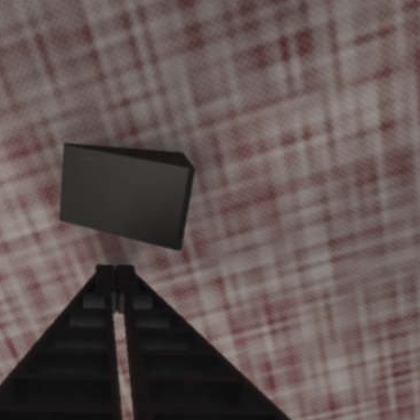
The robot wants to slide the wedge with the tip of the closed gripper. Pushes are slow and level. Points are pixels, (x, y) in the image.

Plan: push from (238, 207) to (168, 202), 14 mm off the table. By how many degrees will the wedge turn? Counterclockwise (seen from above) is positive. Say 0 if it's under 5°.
0
